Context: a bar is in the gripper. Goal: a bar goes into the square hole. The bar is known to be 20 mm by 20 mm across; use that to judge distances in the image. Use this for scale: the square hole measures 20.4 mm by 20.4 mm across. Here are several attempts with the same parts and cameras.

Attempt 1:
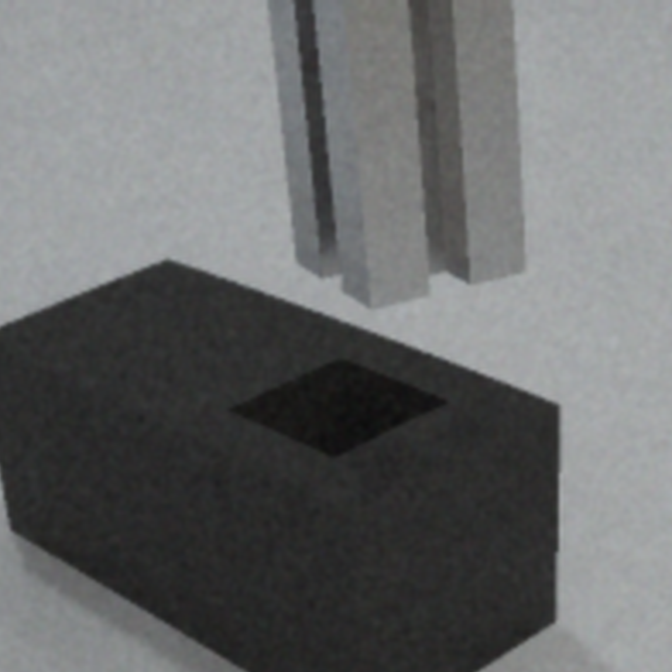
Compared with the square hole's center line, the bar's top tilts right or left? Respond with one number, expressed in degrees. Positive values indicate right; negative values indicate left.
-2

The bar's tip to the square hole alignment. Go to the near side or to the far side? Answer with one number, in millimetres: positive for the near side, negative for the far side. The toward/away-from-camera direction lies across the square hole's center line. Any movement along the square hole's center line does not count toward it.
-8.7

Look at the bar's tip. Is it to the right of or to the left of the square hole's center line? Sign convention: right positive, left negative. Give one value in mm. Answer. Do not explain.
9.5

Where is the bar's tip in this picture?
(408, 266)

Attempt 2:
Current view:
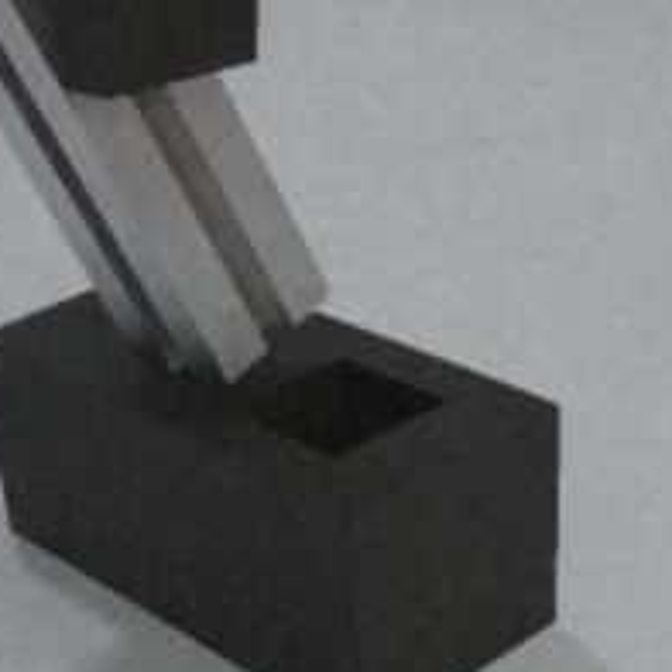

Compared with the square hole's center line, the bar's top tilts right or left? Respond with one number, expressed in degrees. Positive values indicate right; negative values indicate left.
-21

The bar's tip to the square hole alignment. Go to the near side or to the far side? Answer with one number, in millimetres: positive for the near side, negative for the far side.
14.9

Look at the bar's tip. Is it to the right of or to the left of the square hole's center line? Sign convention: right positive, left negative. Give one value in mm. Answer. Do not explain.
-12.6

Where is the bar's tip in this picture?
(236, 330)

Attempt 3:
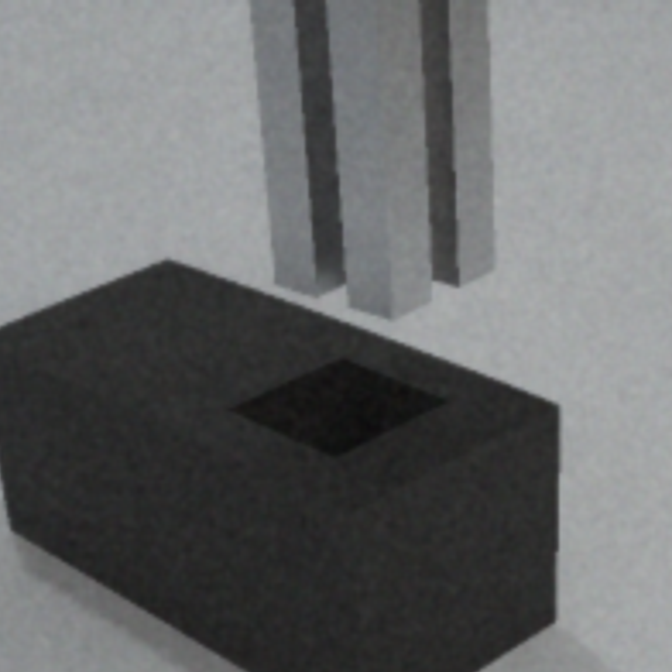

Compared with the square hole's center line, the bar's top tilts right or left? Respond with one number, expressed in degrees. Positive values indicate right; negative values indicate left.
-1

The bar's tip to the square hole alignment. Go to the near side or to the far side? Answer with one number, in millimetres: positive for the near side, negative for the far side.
7.2

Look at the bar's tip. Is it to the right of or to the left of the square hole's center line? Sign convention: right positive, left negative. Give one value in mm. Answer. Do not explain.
7.0

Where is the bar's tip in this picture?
(385, 277)

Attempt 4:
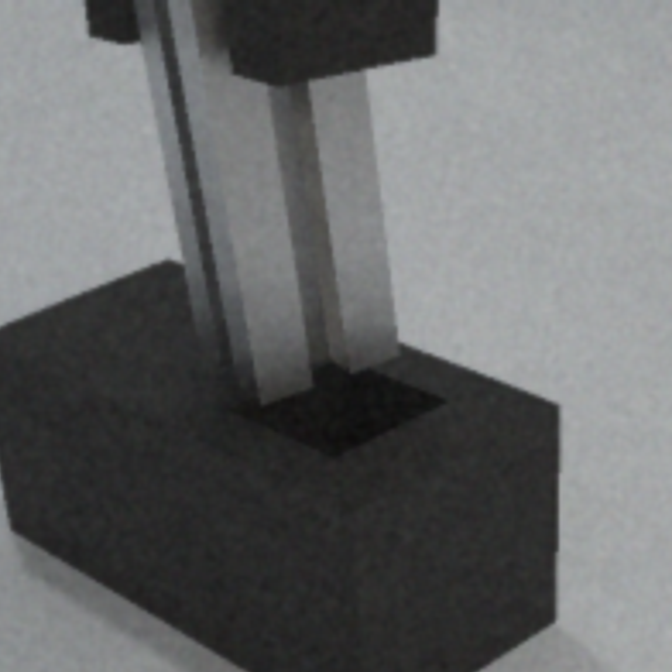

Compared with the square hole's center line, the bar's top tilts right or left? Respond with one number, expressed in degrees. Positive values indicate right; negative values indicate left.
-4

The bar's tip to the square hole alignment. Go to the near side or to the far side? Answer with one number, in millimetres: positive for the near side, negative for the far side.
8.8

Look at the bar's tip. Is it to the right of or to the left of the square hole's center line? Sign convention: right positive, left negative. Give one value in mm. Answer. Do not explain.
-4.7

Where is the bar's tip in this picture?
(297, 351)
